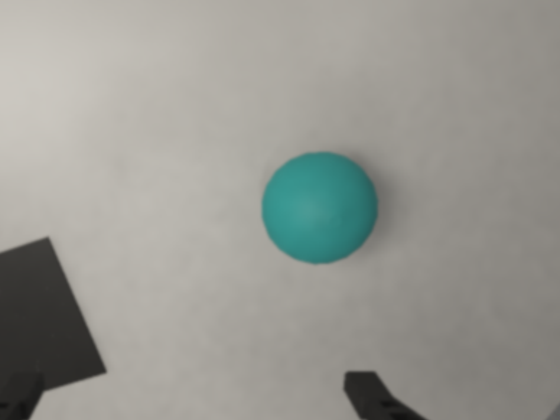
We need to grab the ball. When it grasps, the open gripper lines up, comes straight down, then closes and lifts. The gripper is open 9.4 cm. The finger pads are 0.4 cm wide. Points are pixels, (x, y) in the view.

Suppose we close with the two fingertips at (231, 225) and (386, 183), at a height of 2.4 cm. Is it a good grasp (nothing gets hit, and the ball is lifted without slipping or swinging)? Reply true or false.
true
